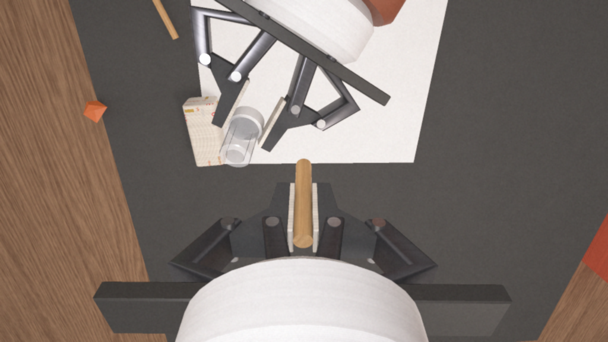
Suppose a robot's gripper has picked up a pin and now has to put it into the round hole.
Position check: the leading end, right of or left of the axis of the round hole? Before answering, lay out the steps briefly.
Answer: Leading end at [303, 164], round hole at [234, 156]
Gap along the axis ≈ 0.9 mm
Pushed straight in, it lands at [303, 163]
Its miss has a component of 68.6 px right
Scale that way ≈ 2.12 px/mm
Offset = 68.6 / 2.12 = 32.4 mm
So: Right

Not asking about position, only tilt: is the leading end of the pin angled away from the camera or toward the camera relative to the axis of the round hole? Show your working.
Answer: If it were straight, the pin would be seen about 46° from end-on
It's seen about 34° from end-on
Its rear end leans 46 - 34 = 12° toward the camera, so its leading end points away from the camera
So: Away

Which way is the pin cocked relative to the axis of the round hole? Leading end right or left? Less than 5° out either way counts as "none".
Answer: none
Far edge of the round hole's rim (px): [234, 162]
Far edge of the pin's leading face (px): [301, 170]
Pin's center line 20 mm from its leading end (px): [303, 191]
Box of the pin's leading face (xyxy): [296, 158, 311, 170]
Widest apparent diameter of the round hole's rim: 19 px
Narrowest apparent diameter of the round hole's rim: 13 px
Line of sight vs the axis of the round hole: 47°
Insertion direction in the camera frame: [0.10, -0.72, 0.69]
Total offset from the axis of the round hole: 33.0 mm
